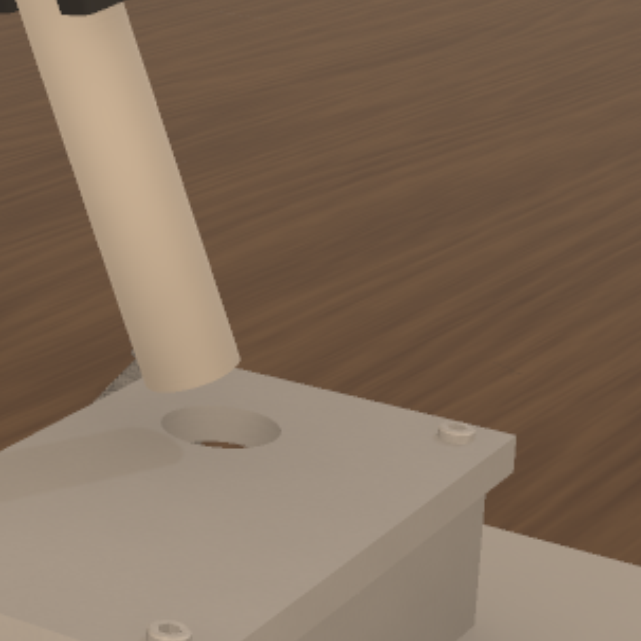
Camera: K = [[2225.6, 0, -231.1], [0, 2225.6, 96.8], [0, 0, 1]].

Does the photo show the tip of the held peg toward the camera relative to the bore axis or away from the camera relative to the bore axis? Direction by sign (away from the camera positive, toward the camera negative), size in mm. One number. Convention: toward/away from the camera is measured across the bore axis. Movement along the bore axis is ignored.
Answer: -2
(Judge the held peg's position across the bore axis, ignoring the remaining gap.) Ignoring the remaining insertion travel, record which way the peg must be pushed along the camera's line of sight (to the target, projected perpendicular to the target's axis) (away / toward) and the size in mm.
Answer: Away, 2 mm
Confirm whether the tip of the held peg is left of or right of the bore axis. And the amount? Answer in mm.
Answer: 4 mm left
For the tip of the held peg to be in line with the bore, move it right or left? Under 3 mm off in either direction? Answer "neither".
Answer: right
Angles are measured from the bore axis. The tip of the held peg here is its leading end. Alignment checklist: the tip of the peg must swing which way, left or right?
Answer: left
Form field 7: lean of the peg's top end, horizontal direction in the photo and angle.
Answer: Left, 20°
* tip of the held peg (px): (192, 370)
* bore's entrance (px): (220, 426)
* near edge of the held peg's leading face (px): (191, 388)
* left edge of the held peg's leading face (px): (145, 382)
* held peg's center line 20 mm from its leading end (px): (142, 222)
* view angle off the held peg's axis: 70°
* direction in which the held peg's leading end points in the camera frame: [0.33, 0.93, 0.17]
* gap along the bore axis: 8 mm
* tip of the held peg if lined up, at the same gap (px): (224, 366)
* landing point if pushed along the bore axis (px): (189, 430)
